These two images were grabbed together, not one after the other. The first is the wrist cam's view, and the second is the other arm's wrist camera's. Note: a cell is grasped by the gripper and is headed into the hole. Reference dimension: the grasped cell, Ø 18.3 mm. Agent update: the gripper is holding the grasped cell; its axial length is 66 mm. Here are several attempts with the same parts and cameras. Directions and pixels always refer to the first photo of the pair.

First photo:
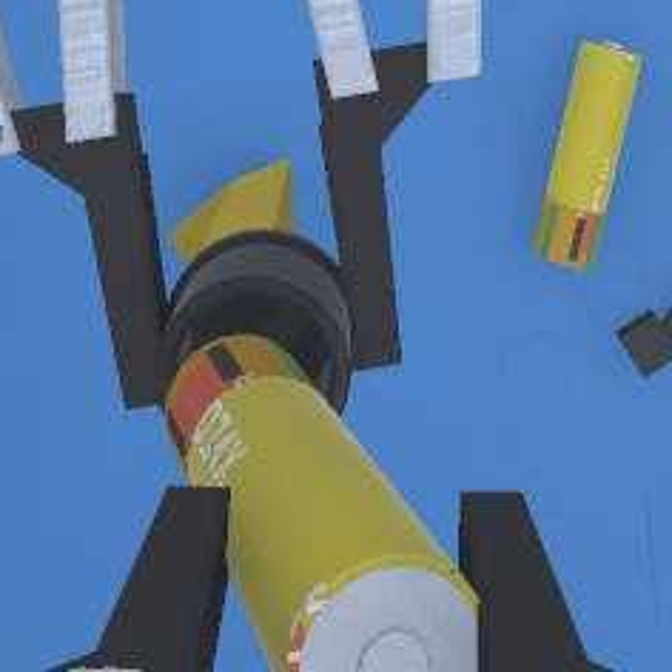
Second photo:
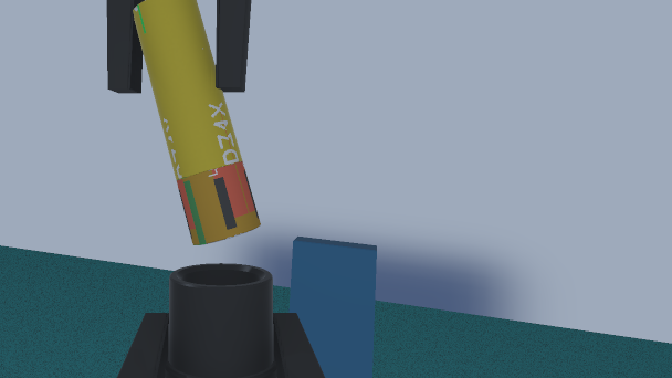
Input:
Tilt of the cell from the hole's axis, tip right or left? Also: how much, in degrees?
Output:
Left, 16°
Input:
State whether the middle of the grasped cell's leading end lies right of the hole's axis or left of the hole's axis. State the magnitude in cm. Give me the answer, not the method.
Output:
Left, 0.12 cm
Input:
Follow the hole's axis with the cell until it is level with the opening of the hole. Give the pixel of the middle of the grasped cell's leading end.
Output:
[241, 382]

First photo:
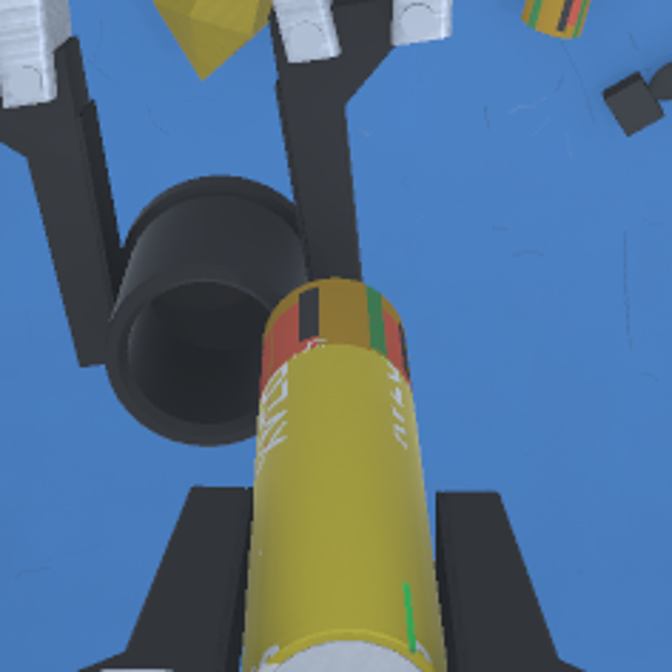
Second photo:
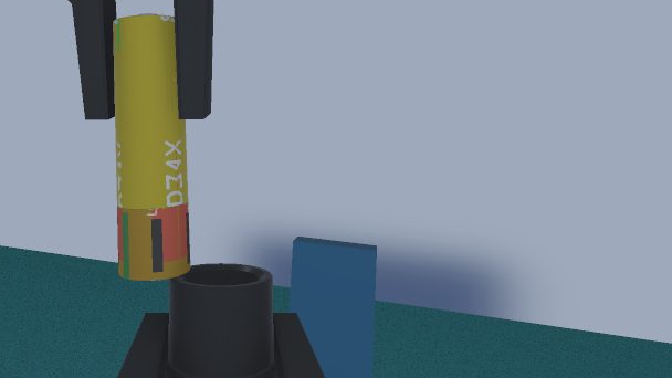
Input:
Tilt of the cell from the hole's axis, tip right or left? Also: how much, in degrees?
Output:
Left, 2°
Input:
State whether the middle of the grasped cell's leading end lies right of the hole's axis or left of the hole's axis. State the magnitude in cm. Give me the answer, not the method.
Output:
Right, 1.63 cm
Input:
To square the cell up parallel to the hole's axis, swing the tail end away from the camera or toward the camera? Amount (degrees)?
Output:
Away, 3°
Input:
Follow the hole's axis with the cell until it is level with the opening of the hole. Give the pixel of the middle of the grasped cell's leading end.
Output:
[334, 340]

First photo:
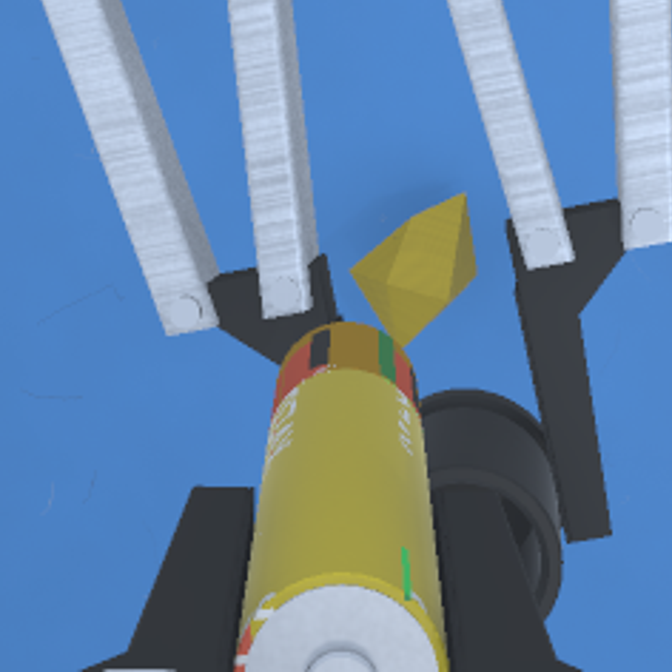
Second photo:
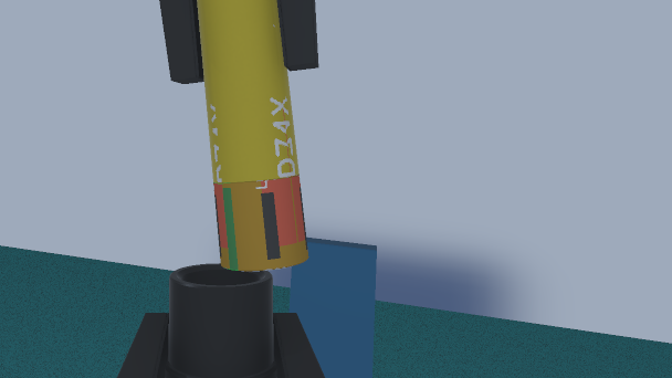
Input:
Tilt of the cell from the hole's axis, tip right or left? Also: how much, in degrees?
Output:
Left, 5°
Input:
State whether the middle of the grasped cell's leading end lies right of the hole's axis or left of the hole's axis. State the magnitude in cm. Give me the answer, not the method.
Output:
Left, 1.83 cm
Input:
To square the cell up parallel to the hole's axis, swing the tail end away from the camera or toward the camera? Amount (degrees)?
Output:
Away, 1°
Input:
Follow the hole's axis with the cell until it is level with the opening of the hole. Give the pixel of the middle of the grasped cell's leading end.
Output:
[353, 366]

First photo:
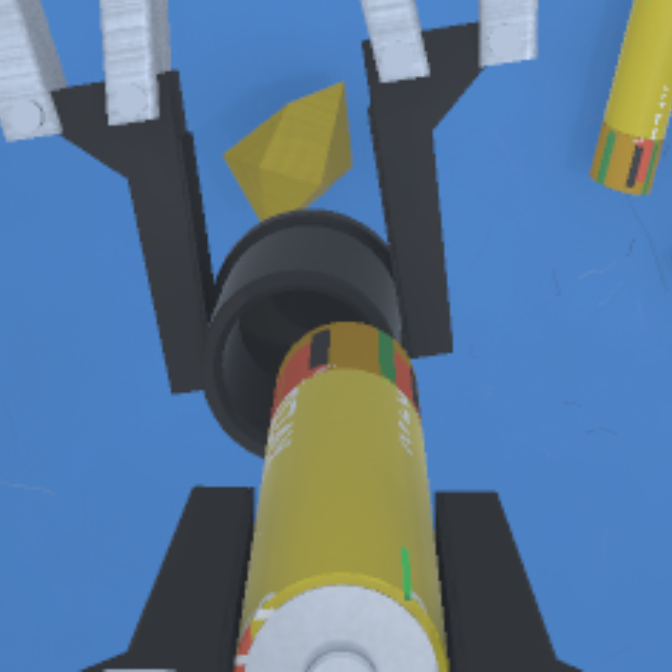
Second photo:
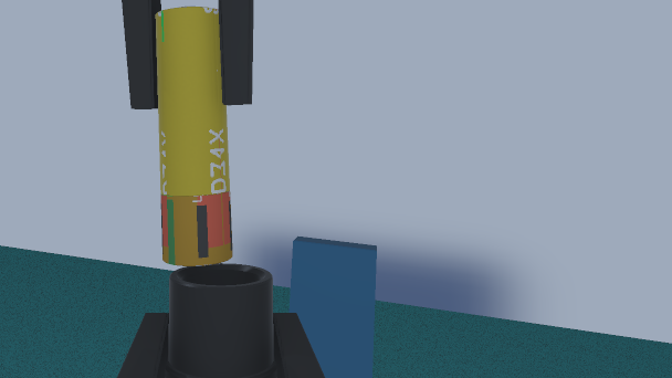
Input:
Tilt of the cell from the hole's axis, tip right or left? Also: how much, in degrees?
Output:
Left, 2°
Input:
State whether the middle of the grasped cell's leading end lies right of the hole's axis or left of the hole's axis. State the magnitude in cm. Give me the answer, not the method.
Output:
Right, 0.65 cm
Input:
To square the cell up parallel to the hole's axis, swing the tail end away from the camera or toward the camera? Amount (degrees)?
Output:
Away, 2°
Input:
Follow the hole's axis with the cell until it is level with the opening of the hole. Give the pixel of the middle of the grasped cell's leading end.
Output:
[347, 381]
